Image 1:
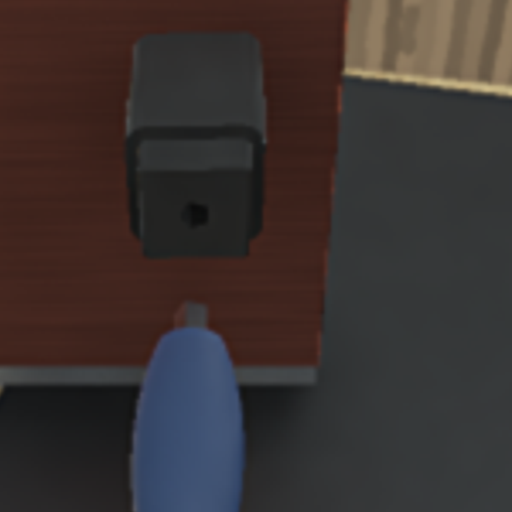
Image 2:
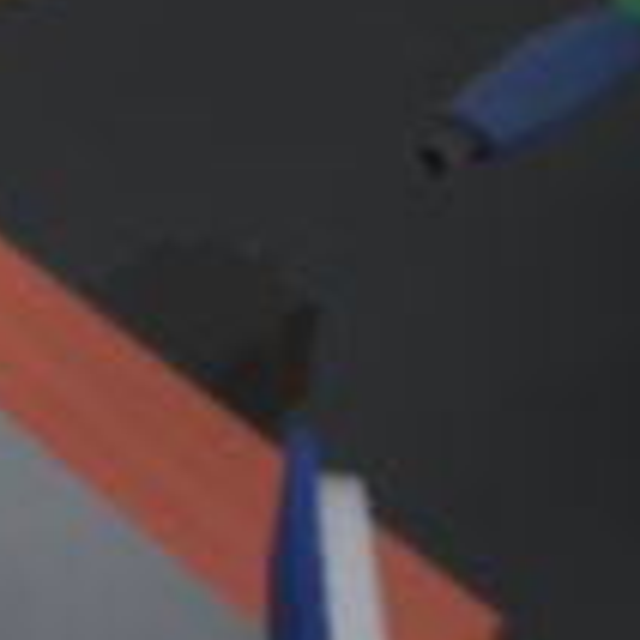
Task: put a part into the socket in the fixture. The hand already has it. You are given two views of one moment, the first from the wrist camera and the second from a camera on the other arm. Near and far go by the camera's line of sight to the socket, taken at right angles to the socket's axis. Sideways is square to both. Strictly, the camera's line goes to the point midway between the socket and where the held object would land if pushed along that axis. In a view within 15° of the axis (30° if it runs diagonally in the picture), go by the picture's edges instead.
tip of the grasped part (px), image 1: (192, 312)
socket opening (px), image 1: (194, 215)
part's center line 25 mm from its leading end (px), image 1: (187, 469)
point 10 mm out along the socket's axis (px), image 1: (193, 261)
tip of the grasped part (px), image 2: (434, 158)
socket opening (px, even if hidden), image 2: (261, 312)
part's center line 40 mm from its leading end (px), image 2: (637, 21)
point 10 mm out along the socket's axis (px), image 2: (327, 267)
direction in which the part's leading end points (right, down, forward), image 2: [-0.75, 0.45, -0.48]
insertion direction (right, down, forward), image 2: [-0.75, 0.45, -0.48]
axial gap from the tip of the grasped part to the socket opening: 27 mm
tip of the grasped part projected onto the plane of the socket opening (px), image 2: (262, 272)
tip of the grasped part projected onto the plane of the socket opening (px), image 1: (195, 181)

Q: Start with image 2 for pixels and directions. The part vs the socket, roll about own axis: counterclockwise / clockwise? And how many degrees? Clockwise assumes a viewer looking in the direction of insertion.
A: Unclear from this view: probably between 23° clockwise and 9° counterclockwise. A closer look or another angle would help.

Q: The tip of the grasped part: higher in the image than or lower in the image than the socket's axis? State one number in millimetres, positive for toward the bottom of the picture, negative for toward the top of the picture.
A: -3

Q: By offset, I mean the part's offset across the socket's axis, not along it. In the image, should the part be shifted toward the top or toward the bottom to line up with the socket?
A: Toward the bottom

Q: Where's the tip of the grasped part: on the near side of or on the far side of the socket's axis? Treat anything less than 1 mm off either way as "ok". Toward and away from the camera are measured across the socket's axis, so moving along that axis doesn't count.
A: near side

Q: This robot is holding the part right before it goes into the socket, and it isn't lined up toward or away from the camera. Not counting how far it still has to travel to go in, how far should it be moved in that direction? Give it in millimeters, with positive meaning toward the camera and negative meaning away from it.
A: -4 mm

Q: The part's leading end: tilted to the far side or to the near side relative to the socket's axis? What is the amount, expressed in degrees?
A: 0°
